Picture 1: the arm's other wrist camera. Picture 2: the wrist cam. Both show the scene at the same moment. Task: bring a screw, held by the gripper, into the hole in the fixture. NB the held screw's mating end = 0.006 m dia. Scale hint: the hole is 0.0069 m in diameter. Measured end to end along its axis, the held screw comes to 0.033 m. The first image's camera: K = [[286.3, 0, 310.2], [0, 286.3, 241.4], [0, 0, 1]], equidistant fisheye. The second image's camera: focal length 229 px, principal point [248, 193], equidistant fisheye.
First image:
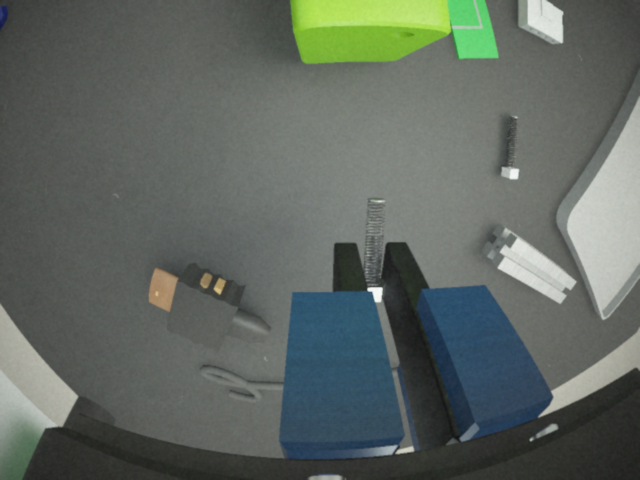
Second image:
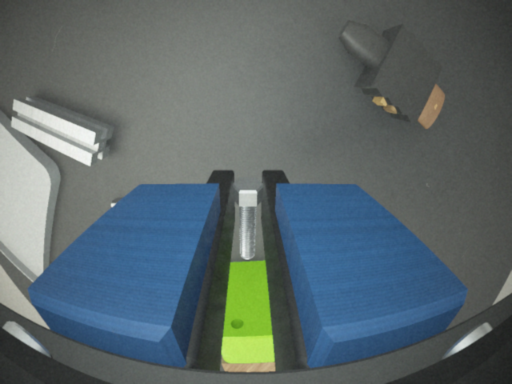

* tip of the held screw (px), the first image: [376, 198]
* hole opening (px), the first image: [401, 34]
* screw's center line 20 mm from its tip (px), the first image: [372, 260]
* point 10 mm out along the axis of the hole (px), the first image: [404, 68]
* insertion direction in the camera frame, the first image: [-0.09, -0.89, -0.45]
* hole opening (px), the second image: [237, 323]
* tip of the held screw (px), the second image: [247, 253]
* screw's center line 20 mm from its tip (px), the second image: [247, 215]
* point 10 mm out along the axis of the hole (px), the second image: [235, 313]
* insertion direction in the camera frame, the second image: [0.07, 0.91, 0.41]
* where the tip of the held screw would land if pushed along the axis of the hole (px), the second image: [254, 321]
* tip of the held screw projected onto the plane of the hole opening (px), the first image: [368, 34]
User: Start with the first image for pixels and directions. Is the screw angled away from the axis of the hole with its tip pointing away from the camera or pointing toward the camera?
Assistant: away
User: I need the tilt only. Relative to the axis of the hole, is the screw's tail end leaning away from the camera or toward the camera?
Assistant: toward
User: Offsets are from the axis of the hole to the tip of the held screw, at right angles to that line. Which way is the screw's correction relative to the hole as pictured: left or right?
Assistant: Right
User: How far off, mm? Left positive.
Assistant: 9.2 mm
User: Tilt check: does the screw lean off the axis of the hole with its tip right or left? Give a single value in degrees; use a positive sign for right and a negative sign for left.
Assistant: +2
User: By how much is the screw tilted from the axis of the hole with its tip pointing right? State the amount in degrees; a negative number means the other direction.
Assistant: +2
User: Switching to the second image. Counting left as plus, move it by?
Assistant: 9.2 mm
